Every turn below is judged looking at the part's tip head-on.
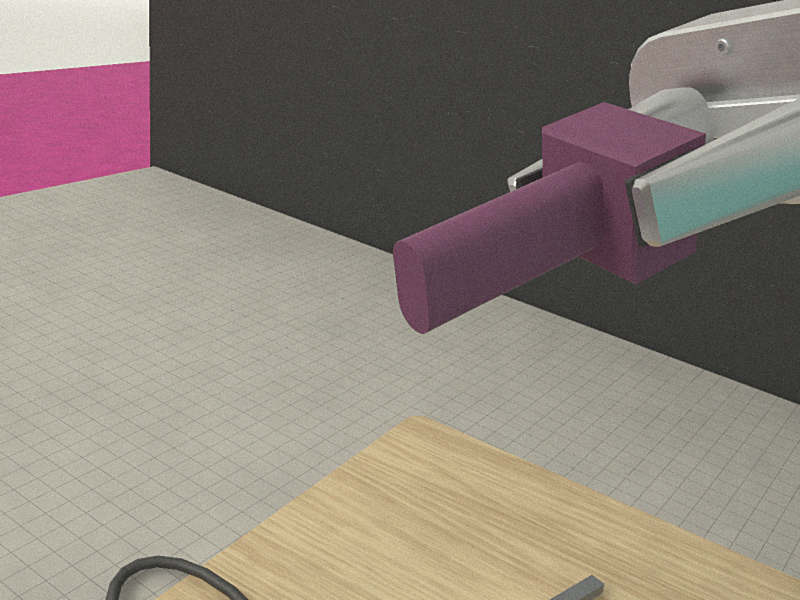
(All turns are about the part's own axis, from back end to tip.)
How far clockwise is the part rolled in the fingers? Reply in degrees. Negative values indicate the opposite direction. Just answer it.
+18.0
